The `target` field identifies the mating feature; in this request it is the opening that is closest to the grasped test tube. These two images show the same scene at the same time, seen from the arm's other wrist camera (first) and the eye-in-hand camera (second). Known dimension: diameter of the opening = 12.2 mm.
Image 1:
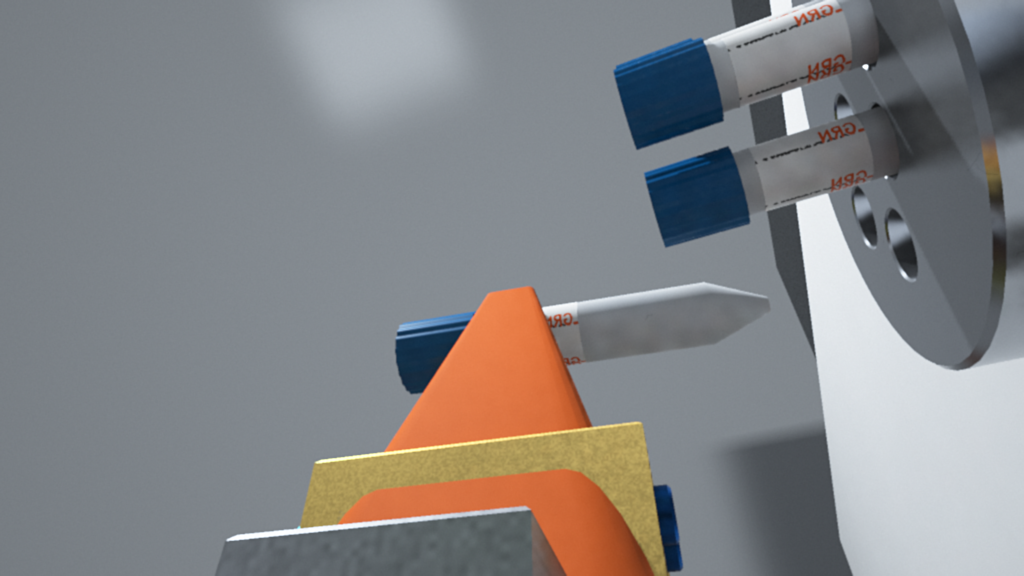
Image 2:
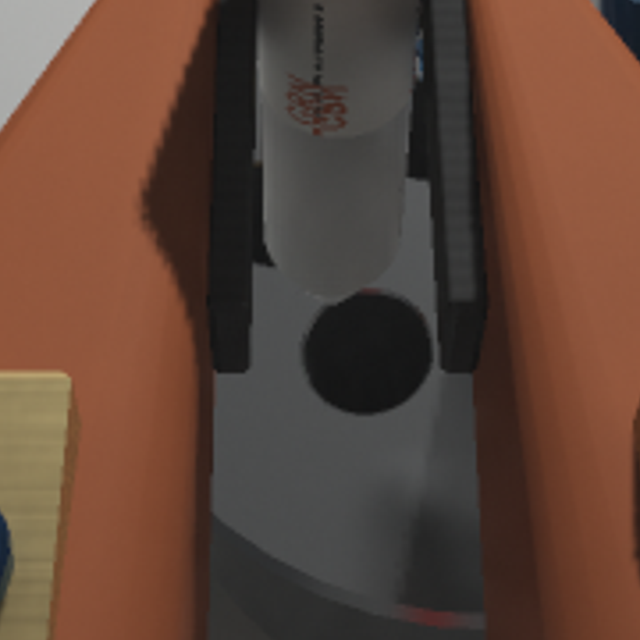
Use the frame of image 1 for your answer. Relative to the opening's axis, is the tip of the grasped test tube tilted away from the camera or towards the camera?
away
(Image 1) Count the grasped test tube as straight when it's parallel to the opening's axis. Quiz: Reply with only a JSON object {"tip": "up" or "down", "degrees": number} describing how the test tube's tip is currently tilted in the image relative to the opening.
{"tip": "down", "degrees": 6}
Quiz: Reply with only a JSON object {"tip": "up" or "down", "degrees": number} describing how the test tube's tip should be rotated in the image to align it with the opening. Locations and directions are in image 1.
{"tip": "up", "degrees": 6}
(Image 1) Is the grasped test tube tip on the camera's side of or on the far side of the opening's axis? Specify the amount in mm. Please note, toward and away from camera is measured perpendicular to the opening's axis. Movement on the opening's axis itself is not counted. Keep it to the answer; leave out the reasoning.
camera's side, 3.0 mm
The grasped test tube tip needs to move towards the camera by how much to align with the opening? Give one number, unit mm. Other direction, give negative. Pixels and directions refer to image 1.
-3.0
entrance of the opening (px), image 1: (900, 244)
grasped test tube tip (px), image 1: (768, 304)
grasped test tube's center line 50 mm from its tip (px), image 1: (486, 346)
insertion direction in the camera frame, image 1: [0.92, -0.26, -0.28]
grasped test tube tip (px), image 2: (331, 289)
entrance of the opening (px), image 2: (366, 350)
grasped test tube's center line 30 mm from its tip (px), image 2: (336, 87)
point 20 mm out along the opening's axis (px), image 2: (338, 248)
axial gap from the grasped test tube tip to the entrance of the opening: 22.6 mm
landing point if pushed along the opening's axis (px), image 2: (364, 403)
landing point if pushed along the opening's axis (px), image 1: (914, 268)
